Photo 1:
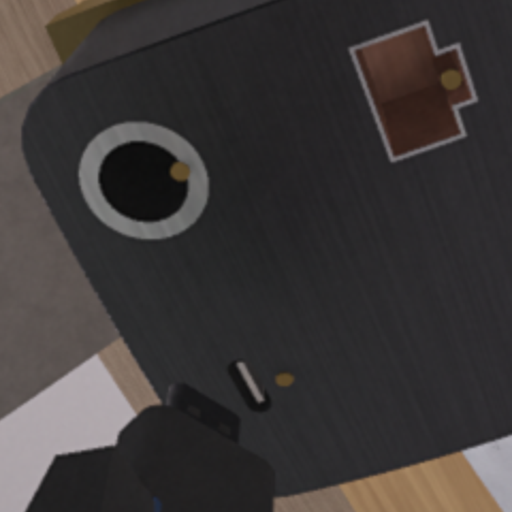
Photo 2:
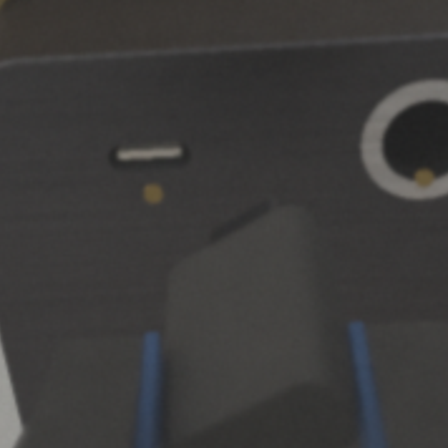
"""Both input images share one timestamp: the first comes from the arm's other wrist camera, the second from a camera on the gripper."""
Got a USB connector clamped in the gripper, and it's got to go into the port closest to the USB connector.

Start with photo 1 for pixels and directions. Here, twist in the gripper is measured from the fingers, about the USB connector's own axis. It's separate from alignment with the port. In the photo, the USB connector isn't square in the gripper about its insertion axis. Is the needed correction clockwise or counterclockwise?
Clockwise
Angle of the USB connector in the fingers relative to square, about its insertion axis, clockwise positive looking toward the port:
-30°
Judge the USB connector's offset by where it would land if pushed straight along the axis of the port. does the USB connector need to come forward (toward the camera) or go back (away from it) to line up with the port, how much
back, 9 mm
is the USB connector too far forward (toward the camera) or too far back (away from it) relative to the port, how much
too far forward, 9 mm
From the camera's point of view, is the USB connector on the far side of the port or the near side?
The near side
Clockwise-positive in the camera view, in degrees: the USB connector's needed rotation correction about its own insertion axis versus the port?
30°
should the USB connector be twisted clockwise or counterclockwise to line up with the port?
clockwise
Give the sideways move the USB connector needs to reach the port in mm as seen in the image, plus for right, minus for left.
+5 mm
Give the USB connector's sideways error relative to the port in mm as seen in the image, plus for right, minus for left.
-5 mm
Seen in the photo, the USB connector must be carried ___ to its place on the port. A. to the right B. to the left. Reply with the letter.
A
